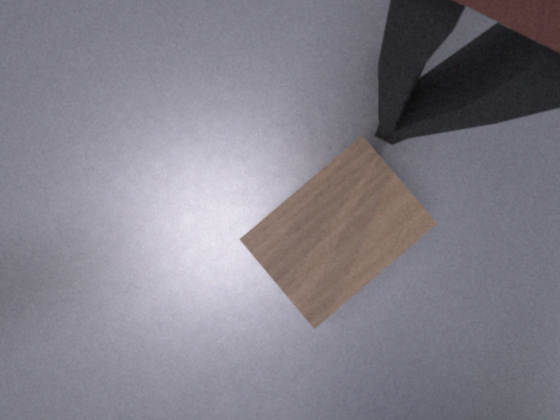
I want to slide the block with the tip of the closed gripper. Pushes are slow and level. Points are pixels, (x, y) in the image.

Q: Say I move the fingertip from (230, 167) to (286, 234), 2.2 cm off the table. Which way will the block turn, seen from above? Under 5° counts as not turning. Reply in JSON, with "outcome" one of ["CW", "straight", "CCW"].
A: {"outcome": "CCW"}
